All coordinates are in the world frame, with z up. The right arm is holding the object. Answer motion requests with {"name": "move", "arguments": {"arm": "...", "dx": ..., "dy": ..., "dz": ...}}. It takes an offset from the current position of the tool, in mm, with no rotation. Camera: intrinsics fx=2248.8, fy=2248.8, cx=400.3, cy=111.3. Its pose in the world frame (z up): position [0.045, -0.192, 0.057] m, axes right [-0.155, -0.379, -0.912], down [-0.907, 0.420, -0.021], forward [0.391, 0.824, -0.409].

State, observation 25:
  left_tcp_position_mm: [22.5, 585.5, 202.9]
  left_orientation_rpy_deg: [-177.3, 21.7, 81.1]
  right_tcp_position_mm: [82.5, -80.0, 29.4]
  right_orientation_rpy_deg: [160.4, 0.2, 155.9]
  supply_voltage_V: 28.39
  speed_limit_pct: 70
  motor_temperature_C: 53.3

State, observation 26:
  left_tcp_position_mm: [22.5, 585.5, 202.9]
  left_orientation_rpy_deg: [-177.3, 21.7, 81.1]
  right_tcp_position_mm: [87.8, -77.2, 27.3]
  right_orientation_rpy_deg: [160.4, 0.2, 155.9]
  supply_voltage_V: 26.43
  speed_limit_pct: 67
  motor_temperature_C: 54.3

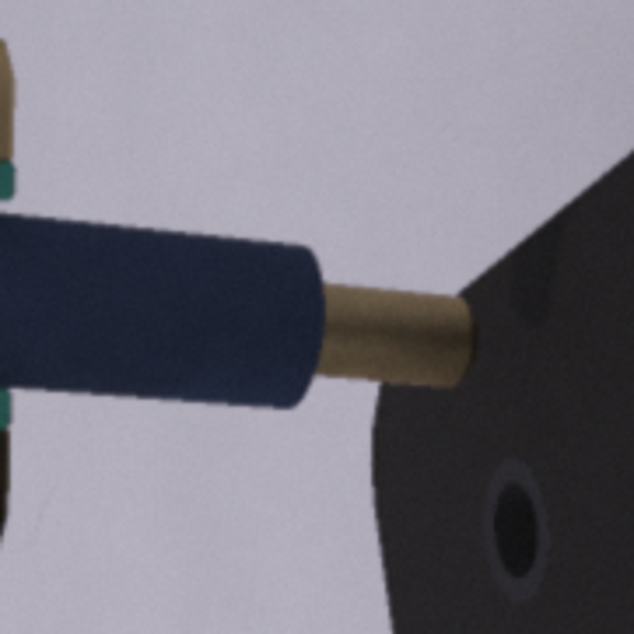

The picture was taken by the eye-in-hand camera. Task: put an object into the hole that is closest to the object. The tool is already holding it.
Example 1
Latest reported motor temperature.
54.3 C

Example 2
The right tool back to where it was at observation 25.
{"name": "move", "arguments": {"arm": "right", "dx": -5.3, "dy": -2.8, "dz": 2.1}}

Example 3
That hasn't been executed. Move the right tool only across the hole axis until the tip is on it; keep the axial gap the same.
{"name": "move", "arguments": {"arm": "right", "dx": -10.3, "dy": 5.1, "dz": 0.0}}

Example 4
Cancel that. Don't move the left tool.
{"name": "move", "arguments": {"arm": "left", "dx": 0.0, "dy": 0.0, "dz": 0.0}}
